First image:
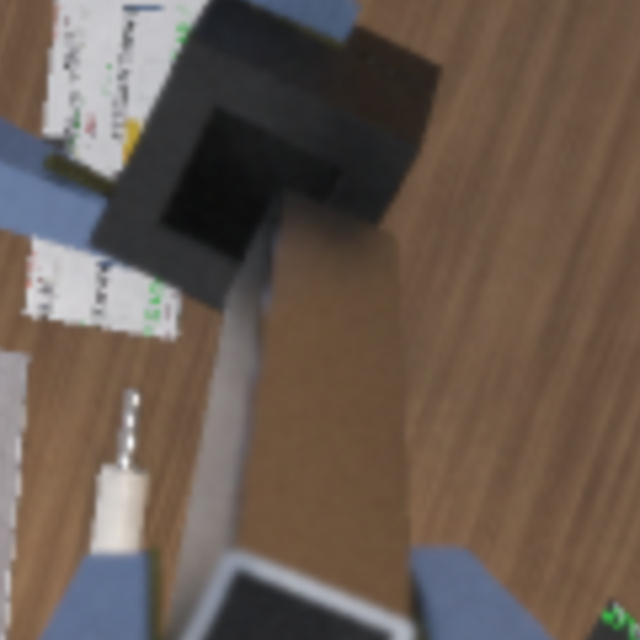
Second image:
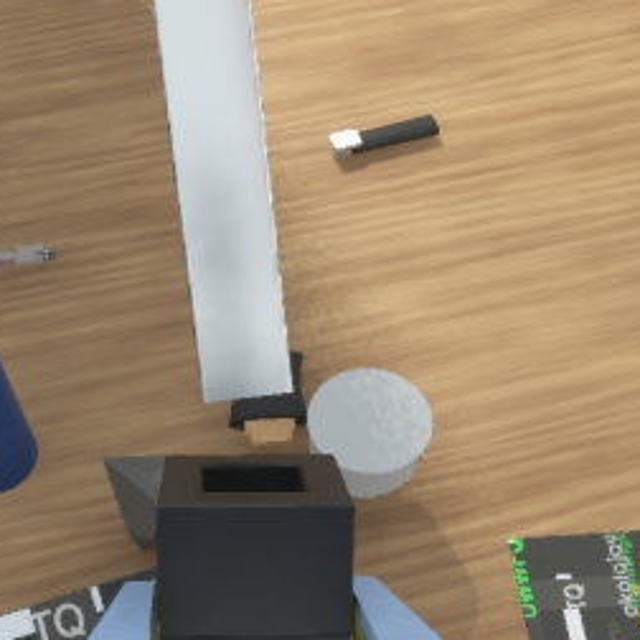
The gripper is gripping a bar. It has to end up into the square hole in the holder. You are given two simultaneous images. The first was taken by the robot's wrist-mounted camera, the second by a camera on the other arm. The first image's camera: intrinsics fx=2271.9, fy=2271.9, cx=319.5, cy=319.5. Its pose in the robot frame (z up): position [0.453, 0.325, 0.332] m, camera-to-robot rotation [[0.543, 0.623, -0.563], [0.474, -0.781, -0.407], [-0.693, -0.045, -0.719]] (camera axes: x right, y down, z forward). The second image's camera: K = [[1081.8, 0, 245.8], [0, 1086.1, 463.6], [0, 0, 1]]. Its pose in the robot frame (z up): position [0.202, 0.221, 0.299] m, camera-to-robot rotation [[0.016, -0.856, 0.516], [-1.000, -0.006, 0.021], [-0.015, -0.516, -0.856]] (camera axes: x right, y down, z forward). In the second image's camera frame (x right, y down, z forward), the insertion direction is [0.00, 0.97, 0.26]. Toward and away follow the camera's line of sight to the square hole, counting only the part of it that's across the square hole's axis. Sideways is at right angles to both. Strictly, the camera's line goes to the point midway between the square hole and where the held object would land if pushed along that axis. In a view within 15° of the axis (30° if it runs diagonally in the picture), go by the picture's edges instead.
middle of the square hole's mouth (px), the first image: (249, 199)
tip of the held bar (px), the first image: (313, 269)
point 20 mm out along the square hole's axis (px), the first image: (221, 264)
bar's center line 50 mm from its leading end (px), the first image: (299, 439)
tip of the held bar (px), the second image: (245, 391)
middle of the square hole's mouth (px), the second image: (252, 477)
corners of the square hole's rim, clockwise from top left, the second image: (203, 464), (298, 463), (305, 490), (202, 491)
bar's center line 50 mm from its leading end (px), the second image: (209, 79)
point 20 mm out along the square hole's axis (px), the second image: (252, 354)
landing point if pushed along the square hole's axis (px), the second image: (245, 461)
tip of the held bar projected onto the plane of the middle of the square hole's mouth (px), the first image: (326, 230)
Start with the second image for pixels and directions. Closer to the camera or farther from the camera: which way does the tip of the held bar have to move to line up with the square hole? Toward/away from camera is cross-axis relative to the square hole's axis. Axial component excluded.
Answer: closer
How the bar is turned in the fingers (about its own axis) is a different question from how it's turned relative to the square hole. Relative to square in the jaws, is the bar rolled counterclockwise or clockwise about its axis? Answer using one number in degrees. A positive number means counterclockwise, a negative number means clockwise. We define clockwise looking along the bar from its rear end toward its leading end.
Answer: -23.7
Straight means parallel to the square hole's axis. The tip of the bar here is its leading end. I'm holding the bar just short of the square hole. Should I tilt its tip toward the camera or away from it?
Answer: Away from the camera.
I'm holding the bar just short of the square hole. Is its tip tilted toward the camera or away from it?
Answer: Toward the camera.
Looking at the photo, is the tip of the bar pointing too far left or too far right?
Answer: It's pointing too far right.
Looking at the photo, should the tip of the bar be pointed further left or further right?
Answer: It should be pointed further left.
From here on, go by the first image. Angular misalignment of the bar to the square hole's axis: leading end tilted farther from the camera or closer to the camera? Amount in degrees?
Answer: farther, 6.2°
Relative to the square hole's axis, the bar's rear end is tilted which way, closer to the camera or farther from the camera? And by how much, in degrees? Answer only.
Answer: closer, 6.2°
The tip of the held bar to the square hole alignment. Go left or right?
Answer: left
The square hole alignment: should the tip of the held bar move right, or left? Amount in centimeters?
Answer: left, 1.0 cm
